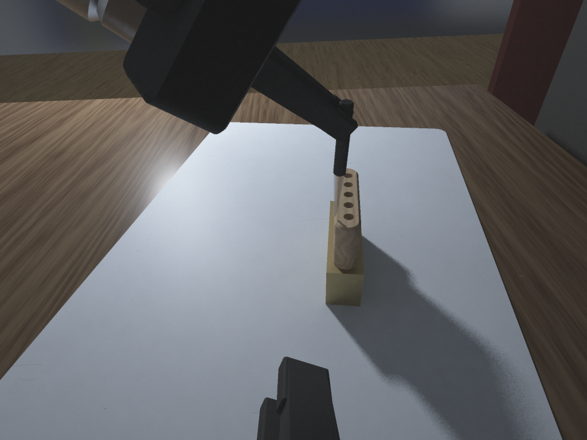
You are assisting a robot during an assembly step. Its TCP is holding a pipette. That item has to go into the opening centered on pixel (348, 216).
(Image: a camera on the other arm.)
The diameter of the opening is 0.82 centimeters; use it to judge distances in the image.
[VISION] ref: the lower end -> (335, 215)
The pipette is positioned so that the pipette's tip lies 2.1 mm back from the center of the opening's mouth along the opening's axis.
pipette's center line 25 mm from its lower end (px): (337, 190)
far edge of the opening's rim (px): (348, 213)
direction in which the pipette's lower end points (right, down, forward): [0.01, 0.72, 0.70]
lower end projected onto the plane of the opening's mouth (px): (334, 217)
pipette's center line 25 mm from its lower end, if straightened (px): (336, 188)
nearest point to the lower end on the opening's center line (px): (348, 214)

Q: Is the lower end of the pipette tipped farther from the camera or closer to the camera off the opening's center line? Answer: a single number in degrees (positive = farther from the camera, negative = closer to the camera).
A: 6

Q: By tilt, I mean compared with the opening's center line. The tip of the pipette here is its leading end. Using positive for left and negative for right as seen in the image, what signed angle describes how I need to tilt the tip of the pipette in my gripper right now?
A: -3°

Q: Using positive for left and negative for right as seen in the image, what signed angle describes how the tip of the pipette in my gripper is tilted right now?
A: 3°
